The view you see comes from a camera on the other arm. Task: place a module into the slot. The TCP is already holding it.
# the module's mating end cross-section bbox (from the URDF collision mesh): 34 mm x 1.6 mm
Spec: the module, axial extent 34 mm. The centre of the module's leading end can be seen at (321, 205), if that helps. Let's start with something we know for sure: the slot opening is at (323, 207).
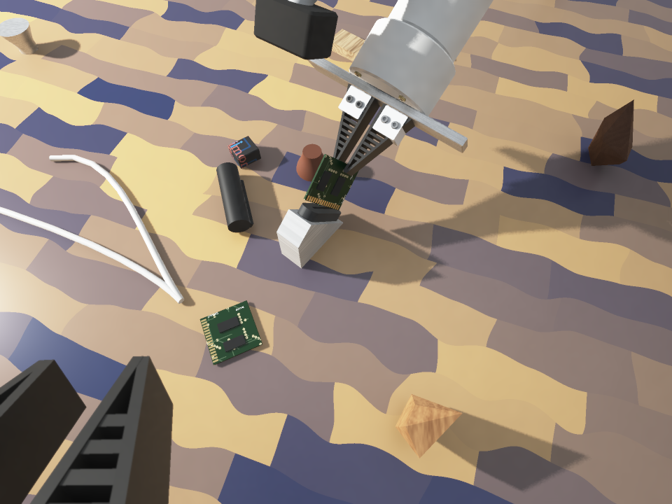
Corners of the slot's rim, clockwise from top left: (311, 206), (331, 207), (333, 208), (314, 208)
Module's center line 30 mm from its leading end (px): (340, 167)
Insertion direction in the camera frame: [-0.49, 0.82, 0.29]
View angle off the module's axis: 79°
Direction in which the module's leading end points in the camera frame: [-0.44, 0.85, 0.28]
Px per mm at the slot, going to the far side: 0.3
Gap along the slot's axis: 2.3 mm
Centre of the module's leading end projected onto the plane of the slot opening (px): (320, 207)
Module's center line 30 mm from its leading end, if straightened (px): (342, 168)
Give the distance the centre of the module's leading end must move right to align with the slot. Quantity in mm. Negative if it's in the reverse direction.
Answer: +2.0
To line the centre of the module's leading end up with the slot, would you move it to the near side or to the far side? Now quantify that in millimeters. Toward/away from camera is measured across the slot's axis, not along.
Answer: Hard to tell from this view: somewhere between 1.0 mm to the far side and 16.0 mm to the far side. A closer look or another angle would help.
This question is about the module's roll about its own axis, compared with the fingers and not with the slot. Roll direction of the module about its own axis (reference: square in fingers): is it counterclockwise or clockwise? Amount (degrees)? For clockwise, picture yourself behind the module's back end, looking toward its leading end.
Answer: Clockwise, 26°
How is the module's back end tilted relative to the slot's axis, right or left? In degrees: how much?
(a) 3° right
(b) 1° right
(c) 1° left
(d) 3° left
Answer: d
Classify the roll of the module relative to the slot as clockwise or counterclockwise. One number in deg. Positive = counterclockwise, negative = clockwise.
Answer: -26
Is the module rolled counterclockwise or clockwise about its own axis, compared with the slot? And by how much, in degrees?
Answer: Clockwise, 26°
